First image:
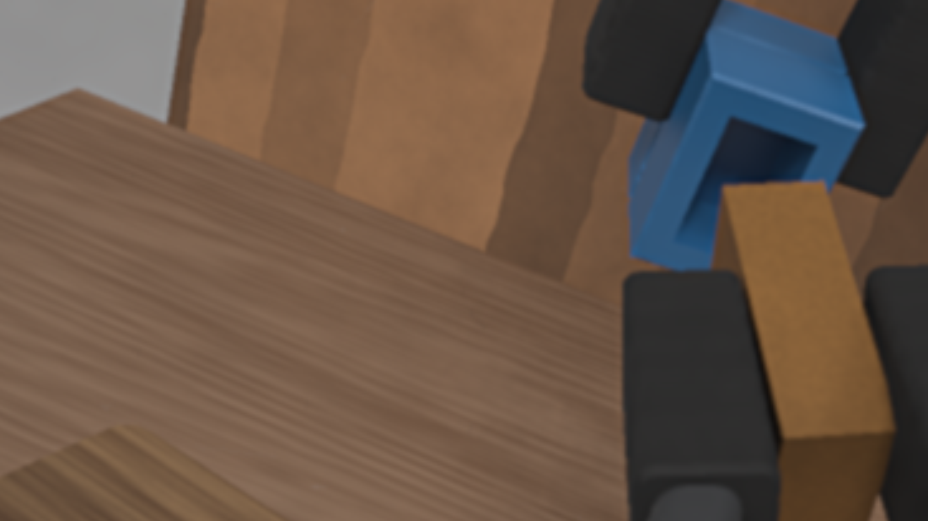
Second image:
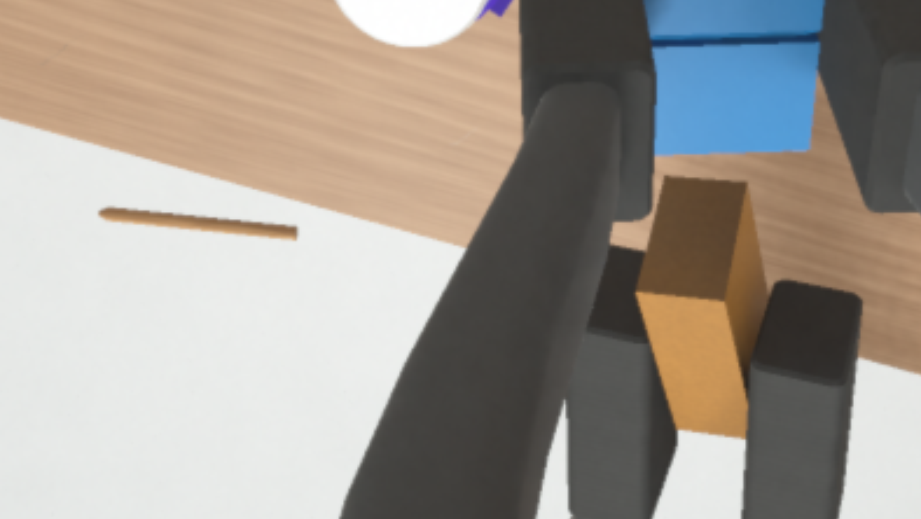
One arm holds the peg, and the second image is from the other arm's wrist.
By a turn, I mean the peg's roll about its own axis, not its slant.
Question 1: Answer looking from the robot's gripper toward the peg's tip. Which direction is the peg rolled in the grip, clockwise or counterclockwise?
Clockwise
